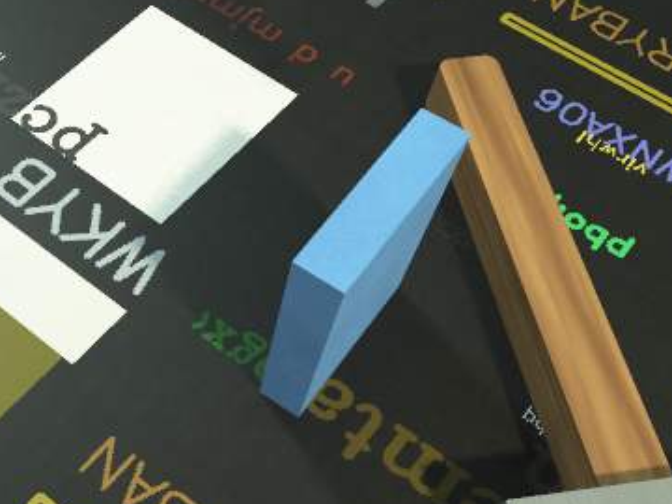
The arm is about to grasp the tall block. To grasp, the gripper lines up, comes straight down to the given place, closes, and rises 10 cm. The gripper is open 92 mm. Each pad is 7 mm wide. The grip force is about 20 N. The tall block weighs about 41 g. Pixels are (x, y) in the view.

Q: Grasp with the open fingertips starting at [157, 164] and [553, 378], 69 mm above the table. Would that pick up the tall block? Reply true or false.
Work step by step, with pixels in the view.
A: Way in: clear.
Between the pads: nothing. They close 6 mm short of it.
Answer: false
